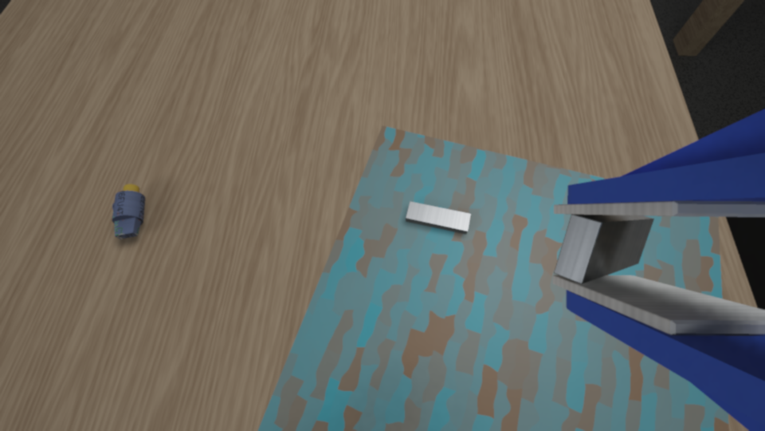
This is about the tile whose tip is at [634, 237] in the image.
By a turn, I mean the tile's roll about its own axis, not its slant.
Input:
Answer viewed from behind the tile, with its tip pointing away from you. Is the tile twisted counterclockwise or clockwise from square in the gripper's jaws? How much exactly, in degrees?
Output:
Clockwise, 15°

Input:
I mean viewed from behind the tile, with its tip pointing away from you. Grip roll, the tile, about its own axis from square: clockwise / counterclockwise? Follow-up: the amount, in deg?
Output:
Clockwise, 15°

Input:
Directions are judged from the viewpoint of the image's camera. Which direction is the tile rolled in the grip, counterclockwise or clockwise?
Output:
Clockwise
